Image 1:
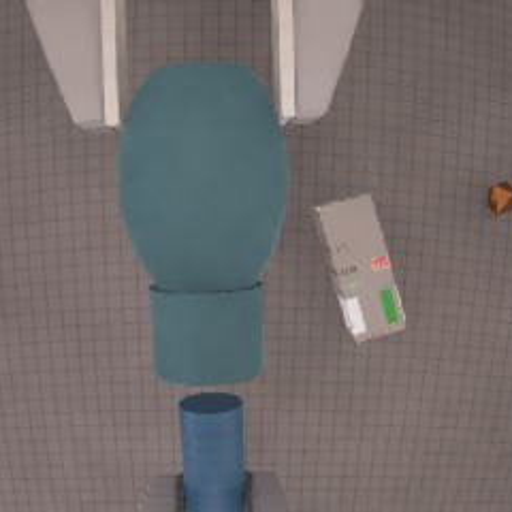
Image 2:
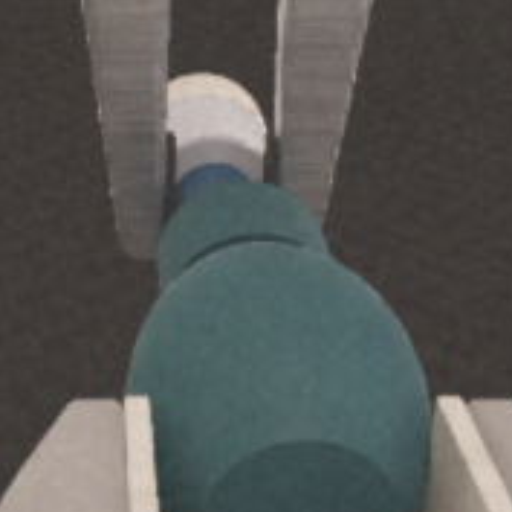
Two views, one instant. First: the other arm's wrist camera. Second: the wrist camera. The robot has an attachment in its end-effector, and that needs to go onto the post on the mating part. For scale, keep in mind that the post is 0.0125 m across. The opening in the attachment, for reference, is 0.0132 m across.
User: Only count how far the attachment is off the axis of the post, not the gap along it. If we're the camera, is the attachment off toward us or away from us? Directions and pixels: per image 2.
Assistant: toward us

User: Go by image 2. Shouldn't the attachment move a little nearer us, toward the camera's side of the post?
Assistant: No
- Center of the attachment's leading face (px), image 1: (209, 369)
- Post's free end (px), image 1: (210, 402)
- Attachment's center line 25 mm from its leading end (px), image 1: (204, 229)
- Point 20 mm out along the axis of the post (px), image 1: (206, 301)
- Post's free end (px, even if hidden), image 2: (232, 285)
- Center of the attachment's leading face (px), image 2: (240, 257)
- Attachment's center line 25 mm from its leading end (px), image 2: (264, 362)
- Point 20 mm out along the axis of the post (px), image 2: (248, 363)
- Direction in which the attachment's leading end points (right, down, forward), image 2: [0.01, -0.41, 0.91]
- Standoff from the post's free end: 9 mm
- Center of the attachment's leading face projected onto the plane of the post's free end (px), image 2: (233, 227)
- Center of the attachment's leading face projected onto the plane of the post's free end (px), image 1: (211, 417)

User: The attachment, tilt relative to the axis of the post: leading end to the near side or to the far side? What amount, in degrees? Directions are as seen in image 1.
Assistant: 0°
